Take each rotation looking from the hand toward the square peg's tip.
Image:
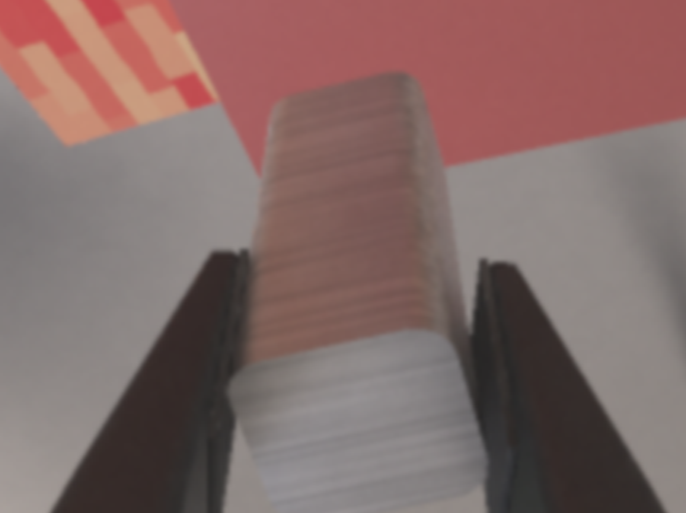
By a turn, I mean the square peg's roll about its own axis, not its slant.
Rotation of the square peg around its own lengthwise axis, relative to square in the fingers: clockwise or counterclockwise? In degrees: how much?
counterclockwise, 18 deg

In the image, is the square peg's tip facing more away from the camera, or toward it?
away

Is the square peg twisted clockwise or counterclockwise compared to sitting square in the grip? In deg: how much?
counterclockwise, 18 deg
